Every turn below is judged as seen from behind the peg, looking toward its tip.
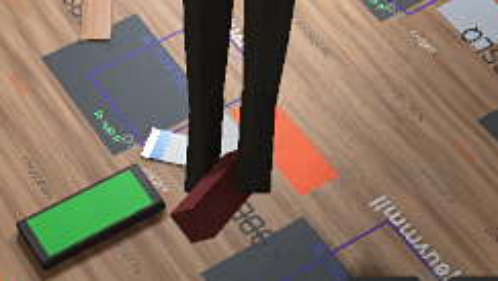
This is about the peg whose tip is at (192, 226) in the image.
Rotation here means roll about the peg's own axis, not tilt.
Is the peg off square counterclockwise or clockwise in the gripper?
clockwise
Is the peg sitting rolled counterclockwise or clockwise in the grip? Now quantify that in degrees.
clockwise, 13°
